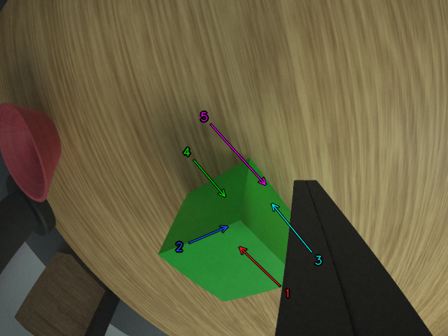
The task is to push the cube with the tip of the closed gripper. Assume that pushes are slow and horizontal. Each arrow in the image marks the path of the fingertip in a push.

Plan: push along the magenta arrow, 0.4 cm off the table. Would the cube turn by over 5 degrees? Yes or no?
Yes
